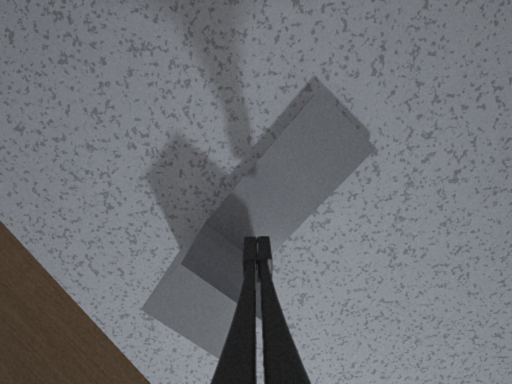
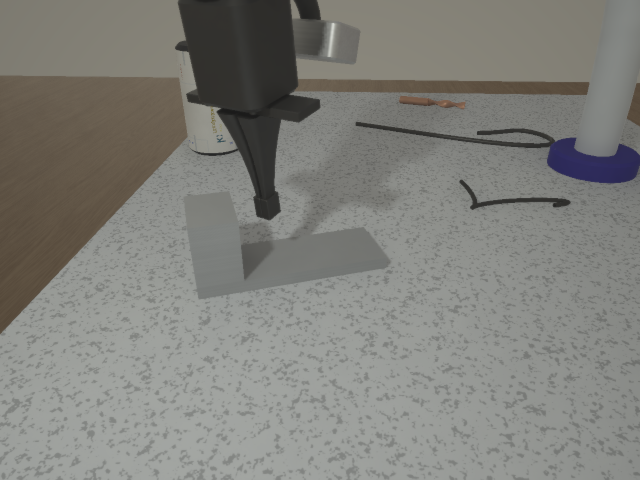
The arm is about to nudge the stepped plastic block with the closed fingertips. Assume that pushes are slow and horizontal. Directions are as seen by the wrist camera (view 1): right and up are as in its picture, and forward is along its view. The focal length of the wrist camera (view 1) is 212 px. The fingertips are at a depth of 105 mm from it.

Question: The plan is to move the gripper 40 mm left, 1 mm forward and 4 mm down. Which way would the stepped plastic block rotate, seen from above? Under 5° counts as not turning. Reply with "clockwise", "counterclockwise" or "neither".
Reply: counterclockwise
